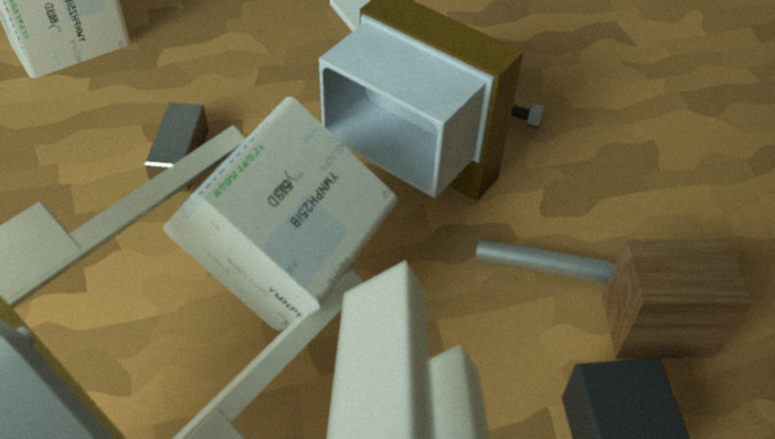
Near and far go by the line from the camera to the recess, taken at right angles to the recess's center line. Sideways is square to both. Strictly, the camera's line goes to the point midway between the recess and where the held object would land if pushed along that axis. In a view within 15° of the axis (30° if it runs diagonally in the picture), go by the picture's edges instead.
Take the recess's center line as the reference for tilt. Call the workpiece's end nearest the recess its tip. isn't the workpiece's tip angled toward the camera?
no
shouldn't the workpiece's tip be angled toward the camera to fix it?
yes
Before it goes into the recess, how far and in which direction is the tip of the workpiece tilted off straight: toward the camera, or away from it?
5° away from the camera
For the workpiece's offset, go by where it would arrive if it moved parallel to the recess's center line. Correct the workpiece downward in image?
Yes
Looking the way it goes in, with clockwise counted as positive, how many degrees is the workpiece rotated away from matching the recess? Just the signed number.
+33
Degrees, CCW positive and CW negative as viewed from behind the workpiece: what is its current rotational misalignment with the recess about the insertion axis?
-33°
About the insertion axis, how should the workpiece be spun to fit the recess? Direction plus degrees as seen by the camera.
CCW 33°
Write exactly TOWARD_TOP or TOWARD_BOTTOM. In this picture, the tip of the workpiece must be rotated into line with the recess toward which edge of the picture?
TOWARD_BOTTOM
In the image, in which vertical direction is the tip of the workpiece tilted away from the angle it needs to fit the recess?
Up
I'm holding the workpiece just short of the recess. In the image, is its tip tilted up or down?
Up
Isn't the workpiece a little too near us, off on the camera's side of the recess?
Yes
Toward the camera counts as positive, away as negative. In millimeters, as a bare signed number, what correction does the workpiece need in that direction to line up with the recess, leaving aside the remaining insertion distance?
-6.6
